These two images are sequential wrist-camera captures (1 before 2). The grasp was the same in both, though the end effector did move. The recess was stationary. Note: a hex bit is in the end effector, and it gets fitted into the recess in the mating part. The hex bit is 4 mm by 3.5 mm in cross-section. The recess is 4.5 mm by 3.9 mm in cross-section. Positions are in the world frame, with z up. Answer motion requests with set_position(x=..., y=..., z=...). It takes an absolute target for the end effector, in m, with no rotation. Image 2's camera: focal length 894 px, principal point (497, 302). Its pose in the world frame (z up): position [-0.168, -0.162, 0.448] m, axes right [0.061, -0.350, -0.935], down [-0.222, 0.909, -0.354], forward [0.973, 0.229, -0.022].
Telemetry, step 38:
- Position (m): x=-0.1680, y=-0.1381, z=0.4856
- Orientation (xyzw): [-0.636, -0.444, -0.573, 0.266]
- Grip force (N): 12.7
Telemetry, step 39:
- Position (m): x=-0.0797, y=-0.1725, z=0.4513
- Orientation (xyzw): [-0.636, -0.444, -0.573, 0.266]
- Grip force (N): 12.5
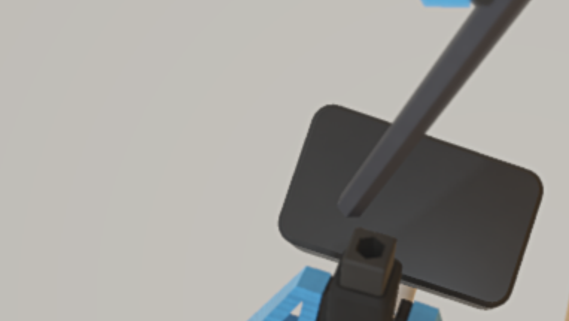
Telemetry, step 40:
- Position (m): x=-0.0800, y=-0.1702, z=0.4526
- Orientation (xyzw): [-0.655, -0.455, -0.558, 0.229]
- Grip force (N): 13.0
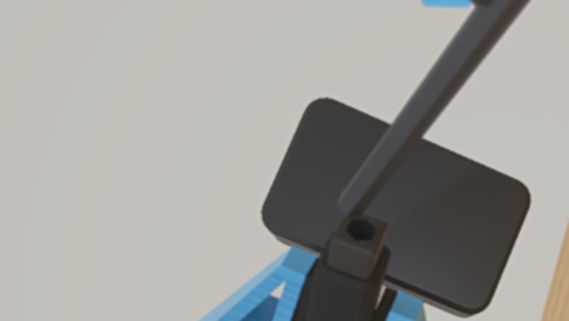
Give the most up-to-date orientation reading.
[-0.655, -0.455, -0.558, 0.229]
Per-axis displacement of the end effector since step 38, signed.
x=0.0880, y=-0.0321, z=-0.0330
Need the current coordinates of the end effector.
x=-0.0800, y=-0.1702, z=0.4526
